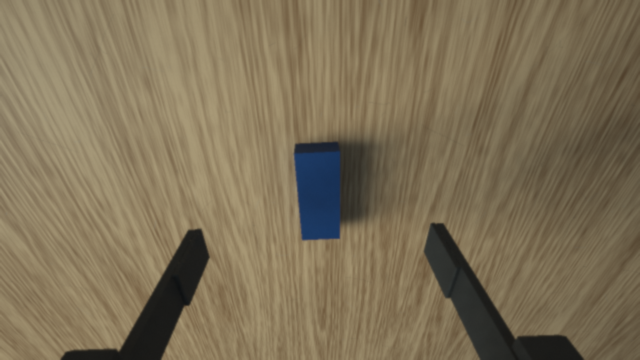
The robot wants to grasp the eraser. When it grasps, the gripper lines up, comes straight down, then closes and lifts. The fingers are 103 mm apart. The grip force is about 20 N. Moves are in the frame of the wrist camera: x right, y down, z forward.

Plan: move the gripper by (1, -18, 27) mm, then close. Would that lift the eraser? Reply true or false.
true

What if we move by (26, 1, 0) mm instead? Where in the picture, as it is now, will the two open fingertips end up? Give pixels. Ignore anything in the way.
(261, 244) and (481, 238)

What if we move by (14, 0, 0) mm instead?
(236, 242) and (456, 237)

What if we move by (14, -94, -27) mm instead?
(213, 3) and (491, 0)

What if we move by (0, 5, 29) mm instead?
(226, 240) and (407, 235)

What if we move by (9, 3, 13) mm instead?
(234, 243) and (434, 237)

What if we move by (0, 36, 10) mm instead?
(214, 310) and (418, 304)

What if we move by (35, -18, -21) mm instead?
(275, 208) and (535, 202)
